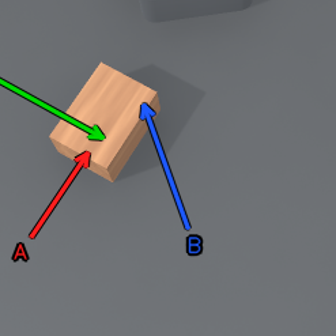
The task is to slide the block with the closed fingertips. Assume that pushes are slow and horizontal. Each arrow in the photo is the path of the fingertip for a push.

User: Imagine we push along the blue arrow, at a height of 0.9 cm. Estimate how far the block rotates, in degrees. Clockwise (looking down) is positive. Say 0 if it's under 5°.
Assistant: -30
